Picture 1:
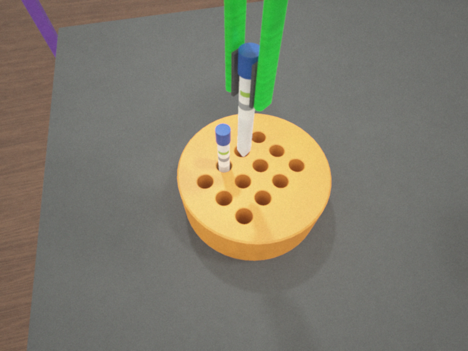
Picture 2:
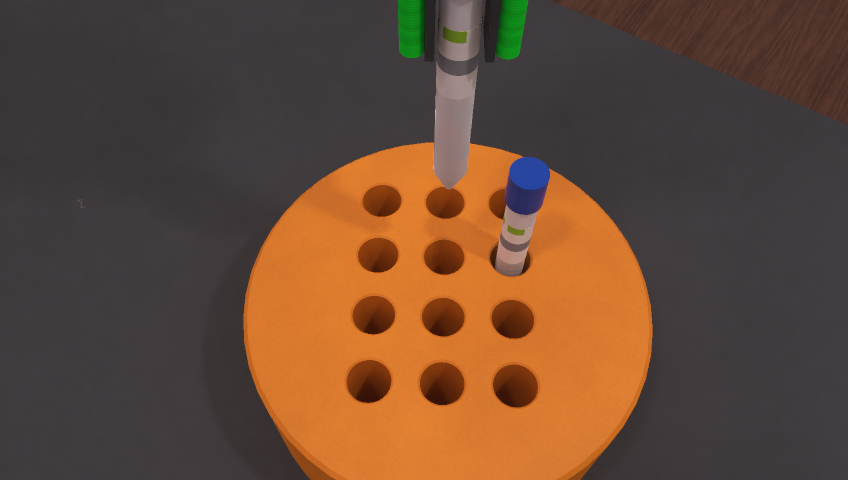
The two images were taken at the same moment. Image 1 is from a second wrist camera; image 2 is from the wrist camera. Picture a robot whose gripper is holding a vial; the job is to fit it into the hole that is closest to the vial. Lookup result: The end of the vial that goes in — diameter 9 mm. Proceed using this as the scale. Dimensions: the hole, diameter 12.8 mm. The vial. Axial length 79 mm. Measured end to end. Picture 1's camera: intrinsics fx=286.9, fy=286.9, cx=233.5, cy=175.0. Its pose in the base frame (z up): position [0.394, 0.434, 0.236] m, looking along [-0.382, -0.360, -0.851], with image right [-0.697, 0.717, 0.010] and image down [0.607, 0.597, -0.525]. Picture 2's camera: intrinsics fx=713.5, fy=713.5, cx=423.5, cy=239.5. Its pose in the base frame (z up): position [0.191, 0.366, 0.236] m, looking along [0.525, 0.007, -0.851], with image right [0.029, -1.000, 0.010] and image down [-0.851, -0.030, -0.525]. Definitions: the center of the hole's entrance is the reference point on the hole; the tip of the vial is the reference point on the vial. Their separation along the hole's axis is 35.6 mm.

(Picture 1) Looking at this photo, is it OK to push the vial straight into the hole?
Yes. It's lined up and straight, so slide it straight in.

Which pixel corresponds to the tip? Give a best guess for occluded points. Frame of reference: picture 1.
(243, 155)

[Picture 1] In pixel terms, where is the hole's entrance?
(242, 180)

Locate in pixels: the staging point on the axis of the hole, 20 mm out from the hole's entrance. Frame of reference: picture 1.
(243, 166)

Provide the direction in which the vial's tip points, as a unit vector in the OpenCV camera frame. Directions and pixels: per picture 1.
[-0.01, 0.53, 0.85]

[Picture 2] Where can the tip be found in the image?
(448, 186)

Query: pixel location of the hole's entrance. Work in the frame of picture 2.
(444, 255)

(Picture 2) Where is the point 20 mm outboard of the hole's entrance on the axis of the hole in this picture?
(446, 221)

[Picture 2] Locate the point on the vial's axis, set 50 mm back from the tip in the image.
(458, 48)

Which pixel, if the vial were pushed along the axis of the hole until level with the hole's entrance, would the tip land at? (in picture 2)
(444, 252)

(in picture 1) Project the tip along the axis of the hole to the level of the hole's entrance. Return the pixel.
(241, 181)
